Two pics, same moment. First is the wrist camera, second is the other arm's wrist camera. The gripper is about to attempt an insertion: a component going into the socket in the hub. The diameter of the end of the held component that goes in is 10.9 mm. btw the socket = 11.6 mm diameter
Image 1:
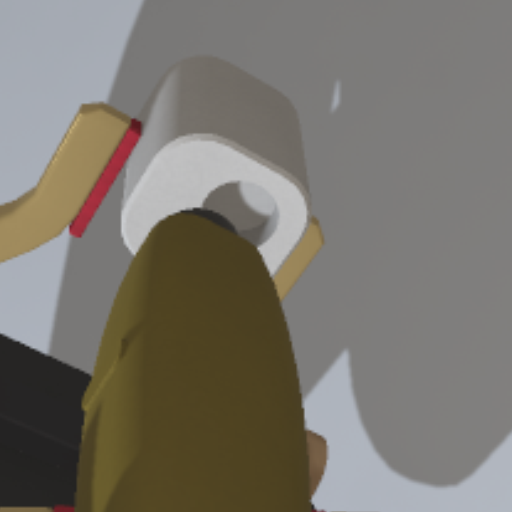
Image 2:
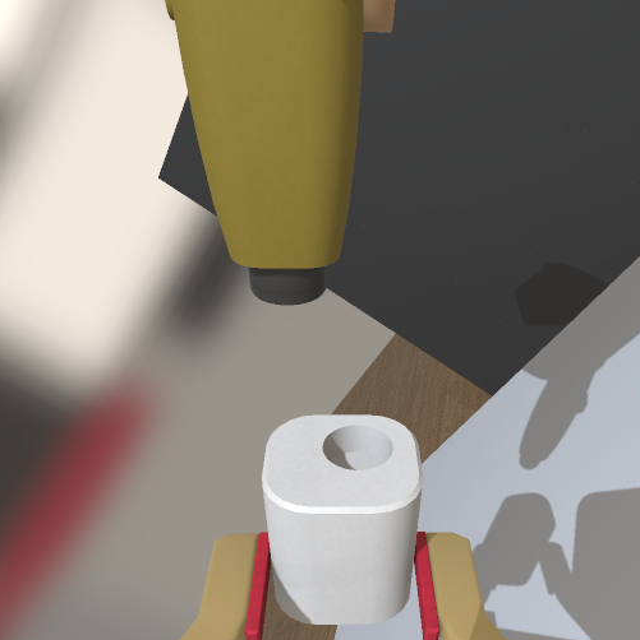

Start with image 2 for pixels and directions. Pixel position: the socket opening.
(357, 446)
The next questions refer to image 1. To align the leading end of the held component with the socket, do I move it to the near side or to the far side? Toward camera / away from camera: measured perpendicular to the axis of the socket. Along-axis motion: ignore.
Far side
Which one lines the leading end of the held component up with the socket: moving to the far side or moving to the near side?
Far side
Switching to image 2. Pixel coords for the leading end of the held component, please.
(289, 288)
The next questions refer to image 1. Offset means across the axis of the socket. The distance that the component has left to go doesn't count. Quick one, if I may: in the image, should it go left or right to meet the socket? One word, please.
right
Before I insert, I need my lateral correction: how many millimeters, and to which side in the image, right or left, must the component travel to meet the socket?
5.7 mm, right
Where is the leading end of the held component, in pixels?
(196, 245)
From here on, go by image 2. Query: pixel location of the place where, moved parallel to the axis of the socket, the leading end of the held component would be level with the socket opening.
(297, 425)
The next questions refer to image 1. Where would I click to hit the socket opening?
(239, 216)
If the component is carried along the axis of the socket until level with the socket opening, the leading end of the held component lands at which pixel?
(198, 153)
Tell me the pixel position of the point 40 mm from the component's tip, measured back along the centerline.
(193, 457)
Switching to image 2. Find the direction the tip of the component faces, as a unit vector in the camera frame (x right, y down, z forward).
[-0.02, 0.75, 0.66]
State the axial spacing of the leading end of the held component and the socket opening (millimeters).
25.0 mm
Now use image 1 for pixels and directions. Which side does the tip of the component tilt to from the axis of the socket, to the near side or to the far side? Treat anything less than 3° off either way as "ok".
ok
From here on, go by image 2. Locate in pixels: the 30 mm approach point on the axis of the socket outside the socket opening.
(361, 273)
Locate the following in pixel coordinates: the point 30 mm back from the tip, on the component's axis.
(273, 37)
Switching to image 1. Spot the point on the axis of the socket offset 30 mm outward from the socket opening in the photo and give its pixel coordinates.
(244, 334)
